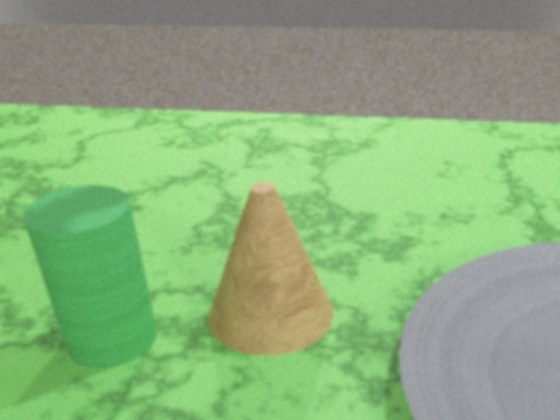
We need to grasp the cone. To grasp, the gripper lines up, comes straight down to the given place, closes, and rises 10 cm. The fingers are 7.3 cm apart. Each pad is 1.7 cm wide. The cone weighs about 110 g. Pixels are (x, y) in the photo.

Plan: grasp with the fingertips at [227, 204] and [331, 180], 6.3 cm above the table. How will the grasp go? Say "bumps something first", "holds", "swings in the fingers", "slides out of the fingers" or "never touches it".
never touches it
